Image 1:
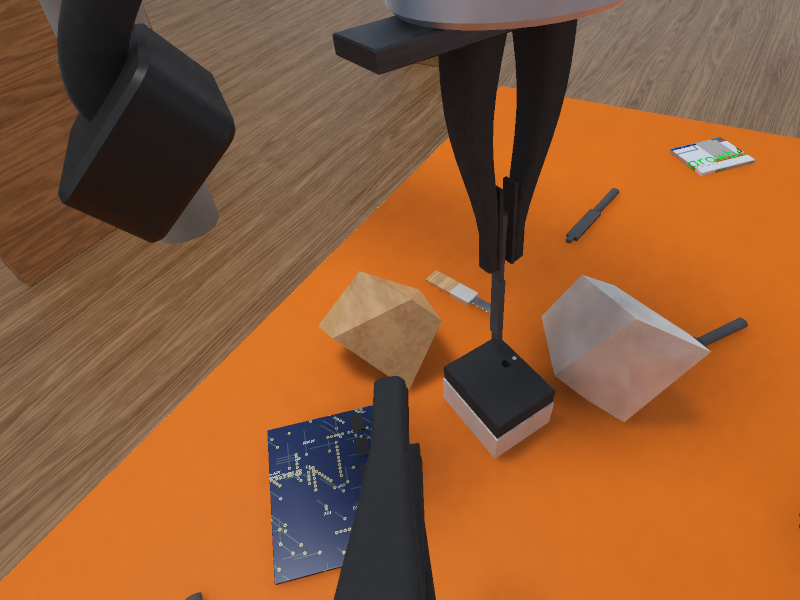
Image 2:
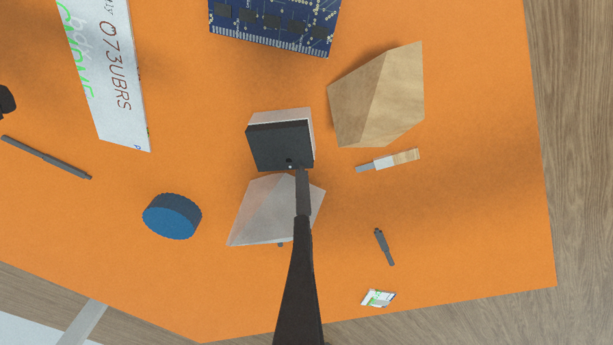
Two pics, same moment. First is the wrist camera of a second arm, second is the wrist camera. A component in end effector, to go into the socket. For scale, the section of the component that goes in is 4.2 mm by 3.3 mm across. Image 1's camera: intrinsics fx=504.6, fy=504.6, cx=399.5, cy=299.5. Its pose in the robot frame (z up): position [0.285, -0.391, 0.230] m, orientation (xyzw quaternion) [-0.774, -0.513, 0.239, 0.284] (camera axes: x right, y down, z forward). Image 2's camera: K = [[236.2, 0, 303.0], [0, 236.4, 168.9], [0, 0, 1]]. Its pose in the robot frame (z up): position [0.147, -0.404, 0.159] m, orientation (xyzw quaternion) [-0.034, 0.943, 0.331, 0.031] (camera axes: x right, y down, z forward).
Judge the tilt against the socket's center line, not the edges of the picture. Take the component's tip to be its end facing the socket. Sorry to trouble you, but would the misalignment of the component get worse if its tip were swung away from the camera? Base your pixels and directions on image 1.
No

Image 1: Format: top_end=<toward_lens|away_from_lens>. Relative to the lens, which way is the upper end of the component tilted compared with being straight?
top_end=away_from_lens

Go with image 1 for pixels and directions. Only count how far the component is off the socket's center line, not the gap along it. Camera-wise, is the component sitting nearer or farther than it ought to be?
farther

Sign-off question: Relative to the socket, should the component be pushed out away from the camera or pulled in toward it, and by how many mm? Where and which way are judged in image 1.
In toward the camera, 7.0 mm

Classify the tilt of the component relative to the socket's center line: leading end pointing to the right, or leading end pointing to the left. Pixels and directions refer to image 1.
right

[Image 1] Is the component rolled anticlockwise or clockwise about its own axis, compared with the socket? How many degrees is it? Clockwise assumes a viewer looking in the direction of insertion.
Unclear from this view: probably between 20.0 degrees clockwise and 13.0 degrees anticlockwise. I'd look again from closer, or from another side.
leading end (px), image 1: [495, 341]
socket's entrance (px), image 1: [506, 363]
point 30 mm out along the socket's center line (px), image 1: [511, 322]
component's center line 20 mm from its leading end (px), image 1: [497, 309]
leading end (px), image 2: [301, 167]
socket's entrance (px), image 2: [288, 160]
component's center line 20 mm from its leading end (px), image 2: [302, 188]
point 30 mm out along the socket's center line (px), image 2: [282, 190]
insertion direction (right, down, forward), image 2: [0.08, -0.62, 0.78]
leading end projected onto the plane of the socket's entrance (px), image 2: [302, 160]
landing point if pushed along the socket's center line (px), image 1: [494, 350]
